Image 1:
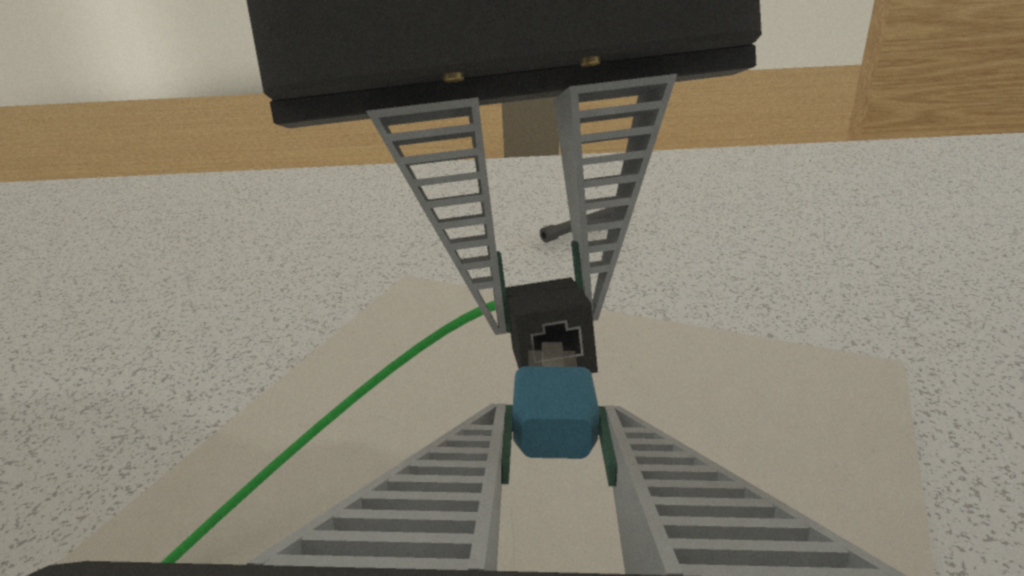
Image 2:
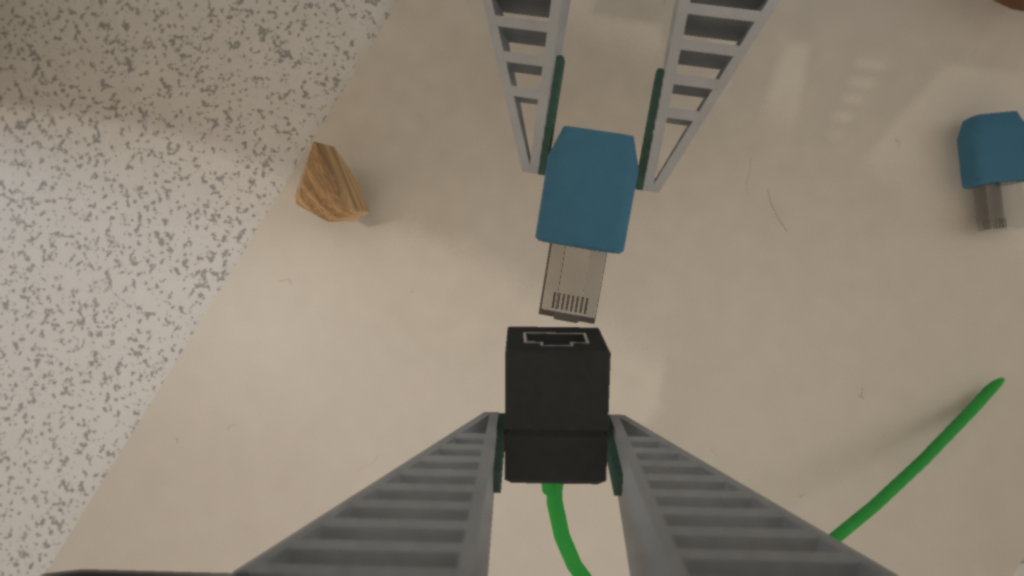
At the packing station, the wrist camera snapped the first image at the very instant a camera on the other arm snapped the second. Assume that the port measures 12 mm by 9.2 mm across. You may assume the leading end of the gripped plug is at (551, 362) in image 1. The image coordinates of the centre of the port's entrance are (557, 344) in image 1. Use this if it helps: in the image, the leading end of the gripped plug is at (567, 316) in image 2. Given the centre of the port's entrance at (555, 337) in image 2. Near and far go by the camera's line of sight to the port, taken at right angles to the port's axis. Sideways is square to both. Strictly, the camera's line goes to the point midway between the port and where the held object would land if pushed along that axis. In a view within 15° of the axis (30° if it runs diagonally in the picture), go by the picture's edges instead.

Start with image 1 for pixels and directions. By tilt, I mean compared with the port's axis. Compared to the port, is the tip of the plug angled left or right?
Right.
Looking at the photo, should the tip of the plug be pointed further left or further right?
It should be pointed further left.
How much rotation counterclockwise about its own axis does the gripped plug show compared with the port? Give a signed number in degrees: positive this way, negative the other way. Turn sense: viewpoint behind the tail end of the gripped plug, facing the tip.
-7.5
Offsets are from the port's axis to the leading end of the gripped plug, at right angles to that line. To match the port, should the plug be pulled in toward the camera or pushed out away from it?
Pulled in
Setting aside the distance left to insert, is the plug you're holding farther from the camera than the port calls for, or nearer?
Farther
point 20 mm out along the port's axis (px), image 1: (572, 375)
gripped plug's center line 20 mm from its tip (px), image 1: (553, 398)
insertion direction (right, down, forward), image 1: [-0.11, -0.27, 0.96]
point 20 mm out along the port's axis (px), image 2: (557, 240)
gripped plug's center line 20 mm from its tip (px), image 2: (583, 221)
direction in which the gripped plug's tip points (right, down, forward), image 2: [-0.15, 0.97, 0.17]
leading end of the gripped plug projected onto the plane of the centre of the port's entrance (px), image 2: (566, 334)
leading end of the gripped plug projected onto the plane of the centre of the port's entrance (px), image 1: (548, 356)
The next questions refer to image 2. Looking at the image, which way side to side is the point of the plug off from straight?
Left
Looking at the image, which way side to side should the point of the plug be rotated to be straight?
Right
